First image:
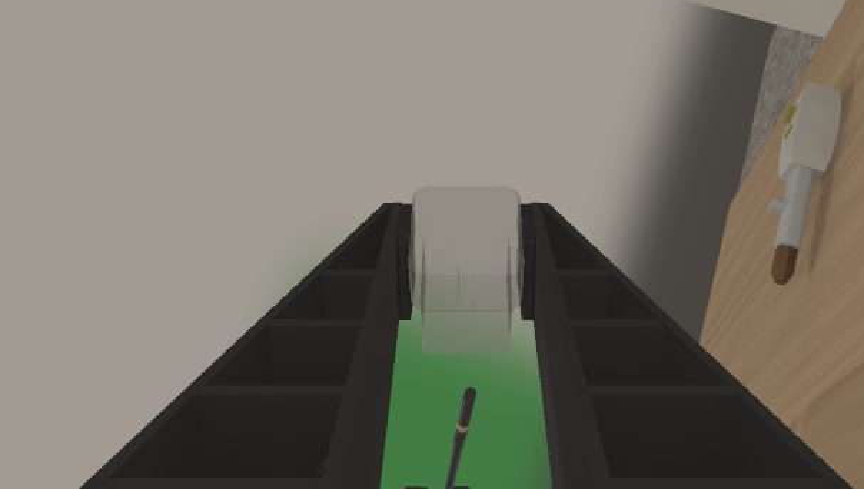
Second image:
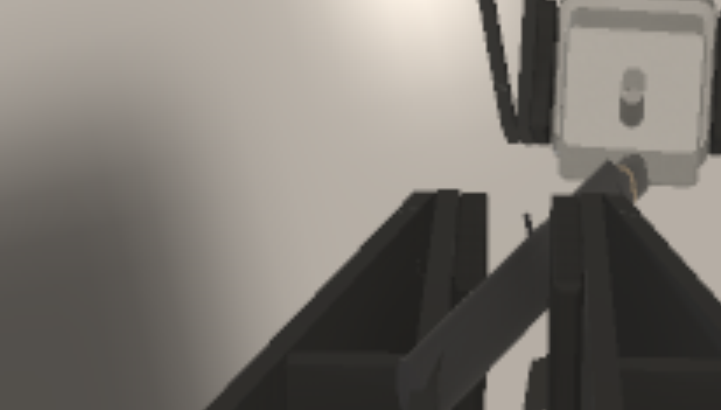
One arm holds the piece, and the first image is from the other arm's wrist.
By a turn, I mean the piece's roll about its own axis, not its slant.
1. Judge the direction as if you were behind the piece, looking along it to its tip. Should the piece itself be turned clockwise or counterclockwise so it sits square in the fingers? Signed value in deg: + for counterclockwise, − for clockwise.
-13

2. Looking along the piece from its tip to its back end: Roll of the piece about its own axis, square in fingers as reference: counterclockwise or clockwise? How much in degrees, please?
13 degrees clockwise

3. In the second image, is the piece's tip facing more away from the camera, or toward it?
Away
